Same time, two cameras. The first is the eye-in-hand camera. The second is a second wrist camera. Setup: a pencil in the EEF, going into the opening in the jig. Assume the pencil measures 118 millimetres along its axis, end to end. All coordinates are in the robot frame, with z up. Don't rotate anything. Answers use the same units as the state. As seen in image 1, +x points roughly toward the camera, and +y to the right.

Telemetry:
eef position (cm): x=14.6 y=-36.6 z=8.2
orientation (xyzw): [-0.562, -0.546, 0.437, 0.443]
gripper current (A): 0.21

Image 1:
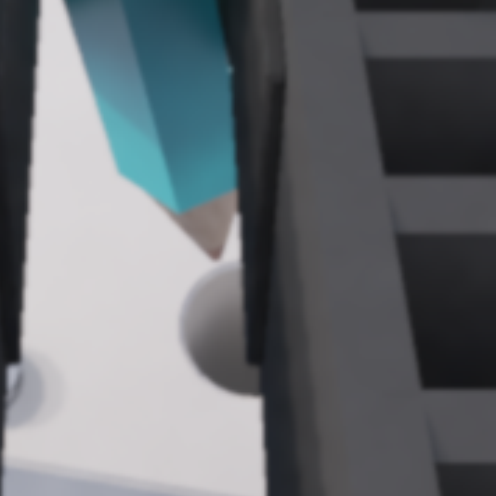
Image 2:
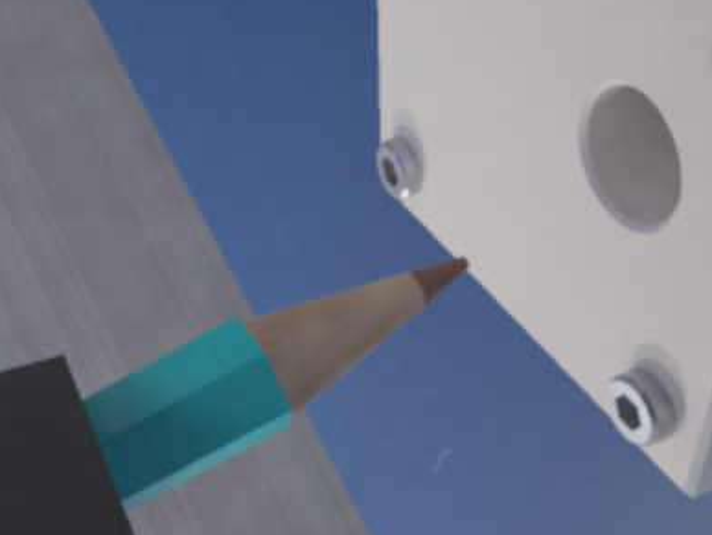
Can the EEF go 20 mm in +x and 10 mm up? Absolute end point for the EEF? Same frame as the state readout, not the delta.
x=16.6 y=-36.6 z=9.2
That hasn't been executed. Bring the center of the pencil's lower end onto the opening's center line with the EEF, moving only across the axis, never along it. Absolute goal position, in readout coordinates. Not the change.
x=14.6 y=-36.3 z=8.2
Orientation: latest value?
[-0.562, -0.546, 0.437, 0.443]
